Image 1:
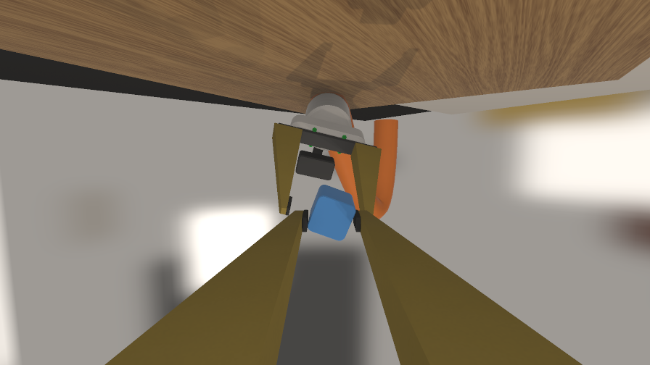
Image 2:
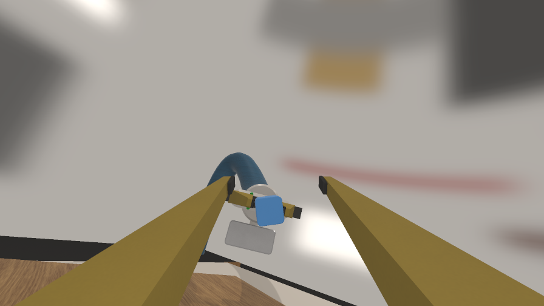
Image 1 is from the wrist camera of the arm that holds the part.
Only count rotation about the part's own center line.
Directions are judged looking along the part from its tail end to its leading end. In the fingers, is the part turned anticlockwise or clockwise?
clockwise

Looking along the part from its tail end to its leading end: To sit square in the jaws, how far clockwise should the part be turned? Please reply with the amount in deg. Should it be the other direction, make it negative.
-20.6
